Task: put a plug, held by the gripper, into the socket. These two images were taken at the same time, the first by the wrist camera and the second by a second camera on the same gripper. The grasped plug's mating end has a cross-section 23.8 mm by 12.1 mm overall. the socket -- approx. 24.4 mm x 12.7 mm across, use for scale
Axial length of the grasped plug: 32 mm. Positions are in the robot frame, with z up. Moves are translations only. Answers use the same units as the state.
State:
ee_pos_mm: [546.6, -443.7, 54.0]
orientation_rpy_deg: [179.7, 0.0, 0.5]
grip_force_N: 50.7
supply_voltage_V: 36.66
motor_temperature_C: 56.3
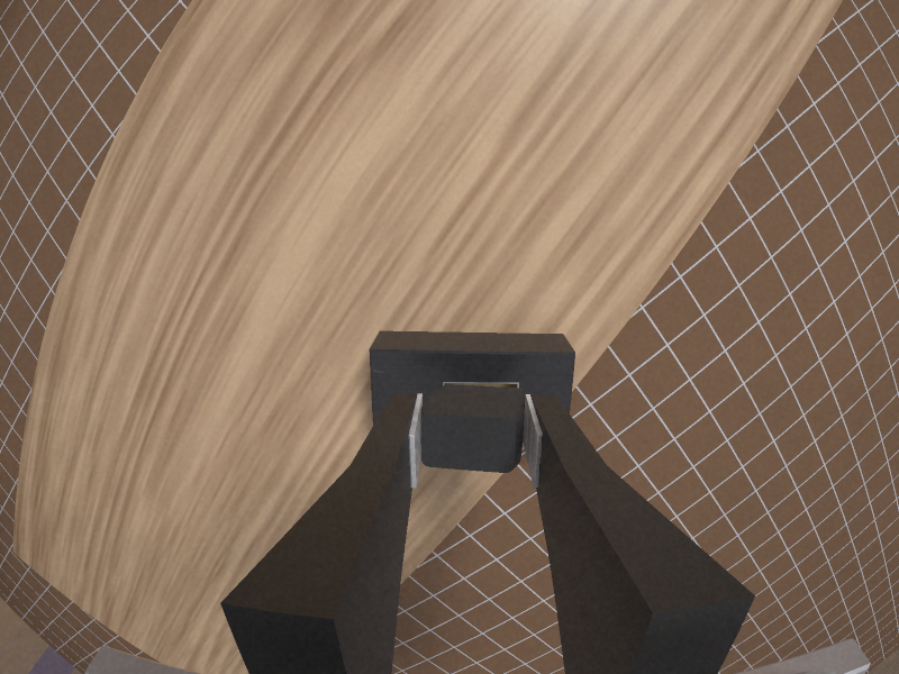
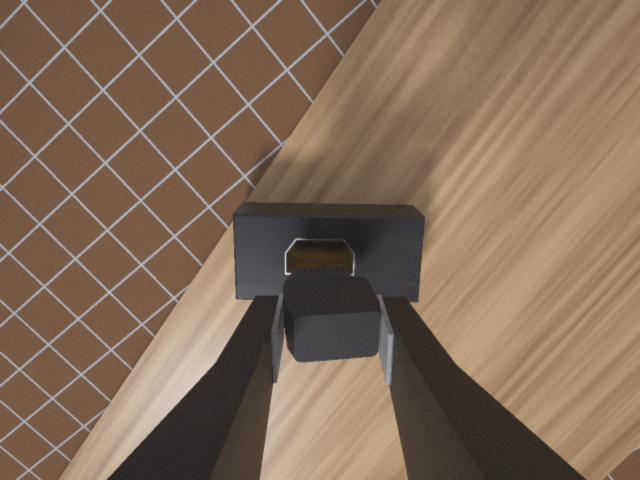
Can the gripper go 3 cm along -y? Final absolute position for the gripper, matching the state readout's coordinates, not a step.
[546.6, -473.7, 54.0]
